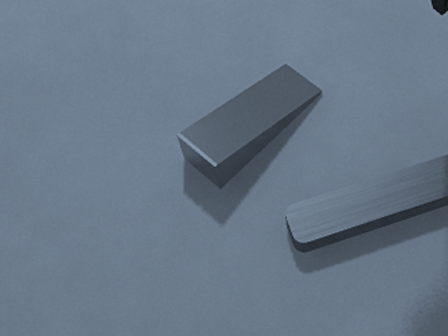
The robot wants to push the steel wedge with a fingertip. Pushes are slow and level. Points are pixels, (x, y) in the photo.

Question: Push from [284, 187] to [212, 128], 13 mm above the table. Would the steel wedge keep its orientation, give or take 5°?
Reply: No.
